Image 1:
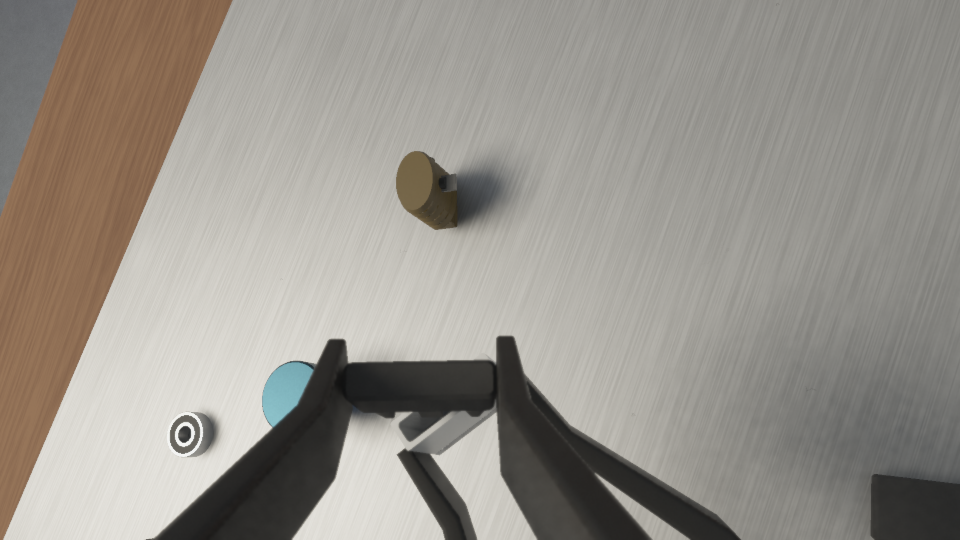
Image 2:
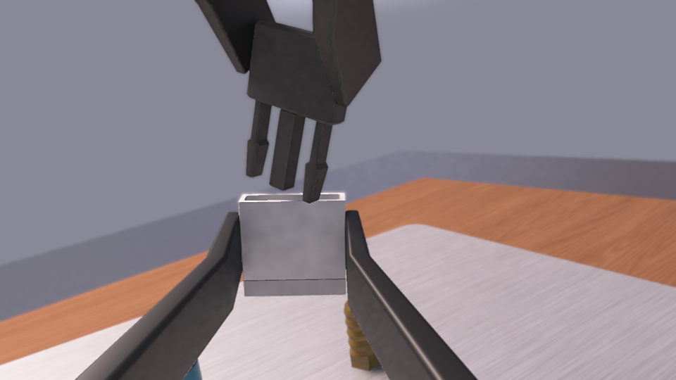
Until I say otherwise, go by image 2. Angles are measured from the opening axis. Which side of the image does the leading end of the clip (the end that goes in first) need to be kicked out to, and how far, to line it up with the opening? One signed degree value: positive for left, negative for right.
-10.4°

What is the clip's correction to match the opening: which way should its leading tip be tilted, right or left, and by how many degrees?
Right, 10.4 degrees

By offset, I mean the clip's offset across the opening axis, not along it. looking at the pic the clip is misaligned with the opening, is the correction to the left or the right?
to the right

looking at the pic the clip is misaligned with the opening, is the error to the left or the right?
to the left

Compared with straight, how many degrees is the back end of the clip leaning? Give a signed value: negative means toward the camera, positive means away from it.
-7.6°

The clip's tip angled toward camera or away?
away

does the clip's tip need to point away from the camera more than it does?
no

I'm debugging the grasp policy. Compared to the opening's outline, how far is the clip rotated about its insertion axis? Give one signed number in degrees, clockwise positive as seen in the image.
34.3°

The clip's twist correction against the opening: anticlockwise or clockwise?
The twist correction is anticlockwise.
